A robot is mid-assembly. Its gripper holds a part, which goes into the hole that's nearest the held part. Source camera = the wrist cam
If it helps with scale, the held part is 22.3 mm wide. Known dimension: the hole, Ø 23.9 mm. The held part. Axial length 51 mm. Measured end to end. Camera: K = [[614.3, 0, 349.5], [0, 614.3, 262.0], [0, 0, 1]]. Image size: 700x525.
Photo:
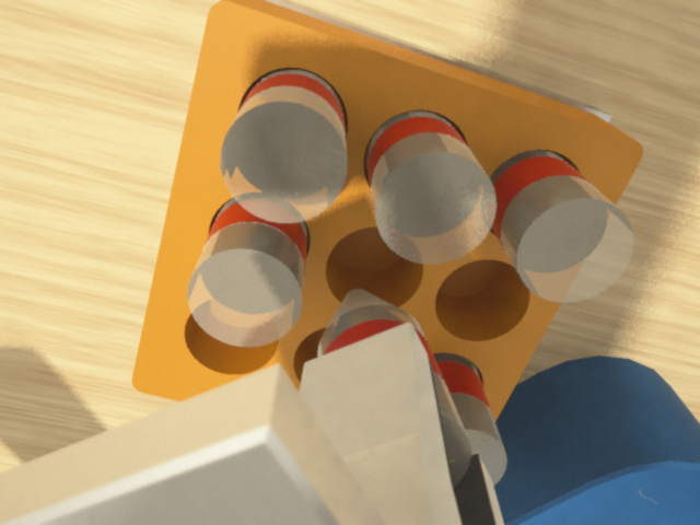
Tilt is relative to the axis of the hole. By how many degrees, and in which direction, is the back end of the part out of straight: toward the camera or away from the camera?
2.5°, away from the camera
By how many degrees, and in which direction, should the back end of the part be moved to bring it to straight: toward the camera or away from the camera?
2.5°, toward the camera
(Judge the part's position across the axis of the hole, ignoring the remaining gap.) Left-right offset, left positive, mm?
4.9 mm
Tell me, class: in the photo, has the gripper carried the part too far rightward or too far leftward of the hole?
It has carried it too far leftward.
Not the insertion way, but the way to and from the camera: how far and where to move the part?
2.0 mm closer to the camera
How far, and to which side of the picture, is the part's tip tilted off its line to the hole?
6.4° to the left
